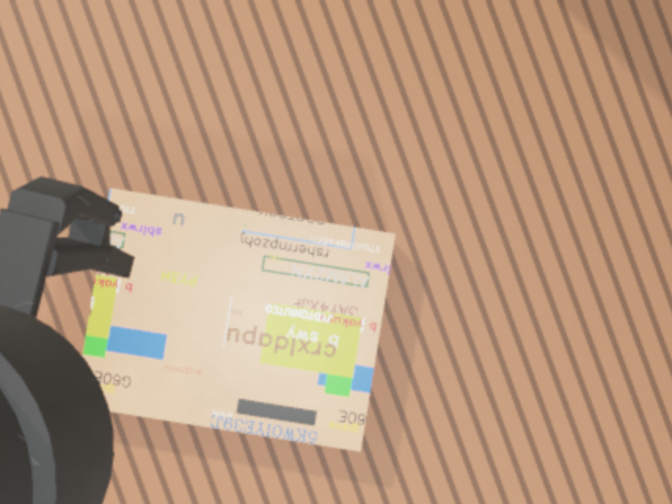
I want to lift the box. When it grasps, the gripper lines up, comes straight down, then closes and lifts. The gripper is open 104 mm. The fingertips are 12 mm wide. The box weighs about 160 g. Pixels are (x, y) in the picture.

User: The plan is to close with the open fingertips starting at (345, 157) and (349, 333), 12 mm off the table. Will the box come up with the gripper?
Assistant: No.
